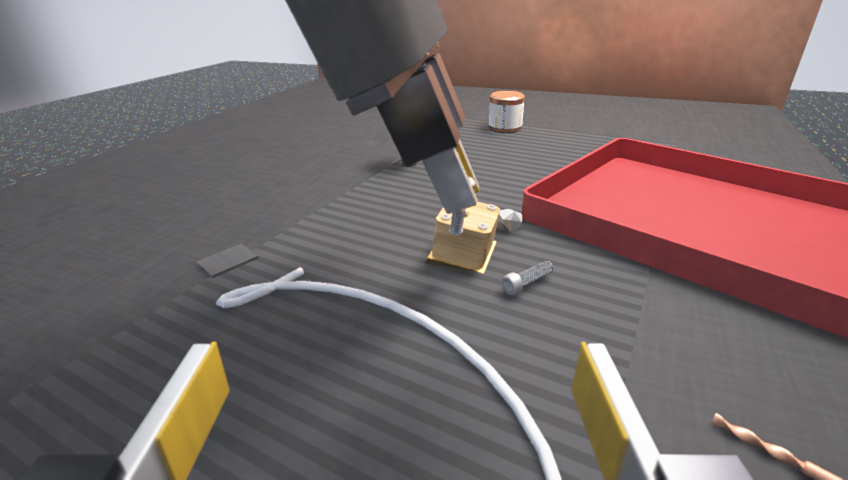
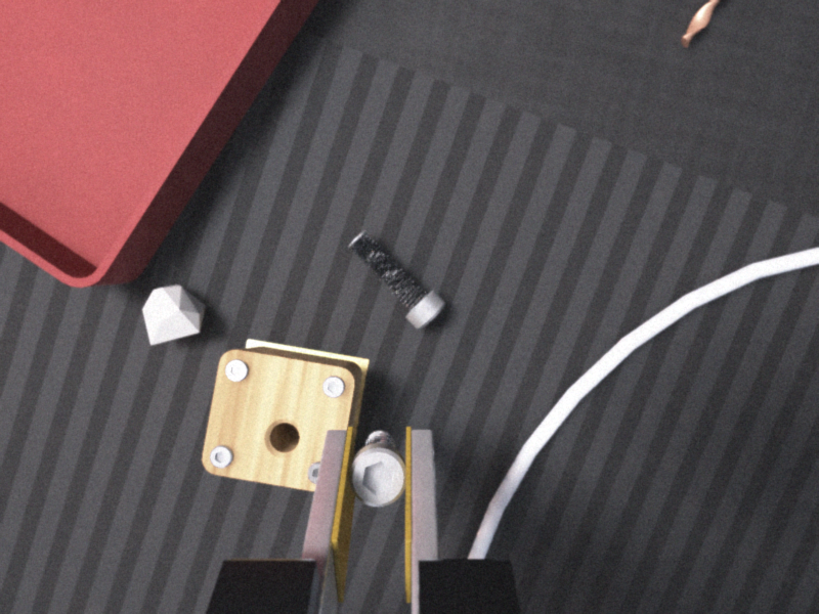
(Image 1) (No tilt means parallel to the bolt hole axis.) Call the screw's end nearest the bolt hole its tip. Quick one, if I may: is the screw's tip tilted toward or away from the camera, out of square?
Away

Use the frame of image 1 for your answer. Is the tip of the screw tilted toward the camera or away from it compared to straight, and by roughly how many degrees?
Away from the camera, 2°

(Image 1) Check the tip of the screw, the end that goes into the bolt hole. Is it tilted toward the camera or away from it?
Away from it

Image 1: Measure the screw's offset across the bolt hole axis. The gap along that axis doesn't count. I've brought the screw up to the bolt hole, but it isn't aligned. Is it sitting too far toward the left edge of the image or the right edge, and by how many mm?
The left edge, 1.9 mm

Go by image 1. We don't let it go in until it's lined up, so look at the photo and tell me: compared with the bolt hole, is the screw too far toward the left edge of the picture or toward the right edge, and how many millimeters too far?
Toward the left edge, 1.9 mm

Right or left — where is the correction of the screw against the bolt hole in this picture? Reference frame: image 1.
Right

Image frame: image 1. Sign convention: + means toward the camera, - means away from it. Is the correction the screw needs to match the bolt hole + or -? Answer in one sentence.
The correction is -.

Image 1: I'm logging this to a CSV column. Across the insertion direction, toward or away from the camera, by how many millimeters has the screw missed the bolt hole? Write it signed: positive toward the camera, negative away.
26.7

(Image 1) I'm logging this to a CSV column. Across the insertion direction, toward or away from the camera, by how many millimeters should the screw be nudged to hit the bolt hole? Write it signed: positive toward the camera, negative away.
-26.7
